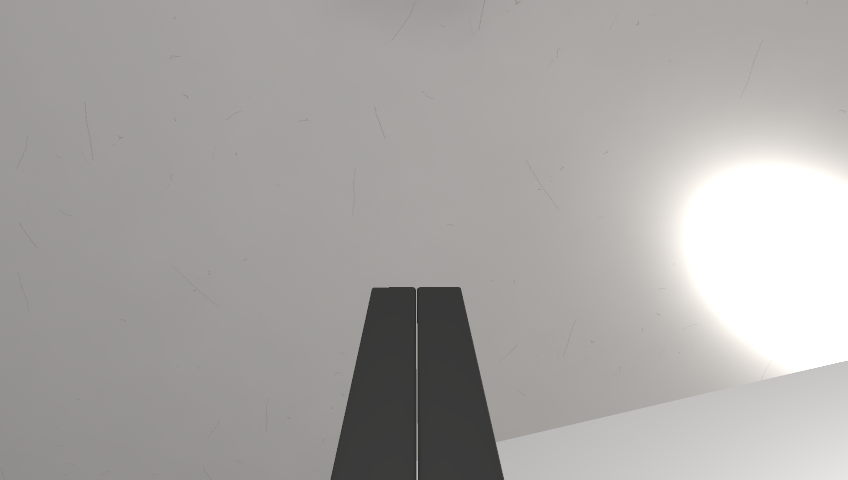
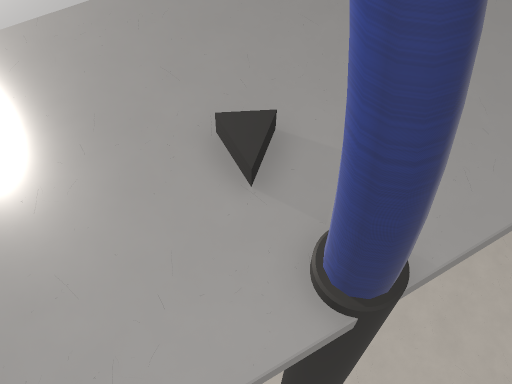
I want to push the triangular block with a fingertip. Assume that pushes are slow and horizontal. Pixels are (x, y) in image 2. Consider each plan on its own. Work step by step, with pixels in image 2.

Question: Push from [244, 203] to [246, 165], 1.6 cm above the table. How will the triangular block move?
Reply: Center of mass: [247, 139]
The line of the push goes through the center of mass.
The fingertip meets that side 59° from head-on, so it slides along it, and the force ends up right of the center of mass.
That turns it counterclockwise.
Answer: It slides, and turns counterclockwise by about 15° (seen from above).

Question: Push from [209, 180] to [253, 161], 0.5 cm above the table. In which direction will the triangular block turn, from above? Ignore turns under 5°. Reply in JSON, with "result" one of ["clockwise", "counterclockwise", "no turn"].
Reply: Center of mass: [247, 139]
Looking along the push, its line passes 2.2 cm right of the center of mass.
Pushing on the right turns it counterclockwise.
Answer: {"result": "counterclockwise"}
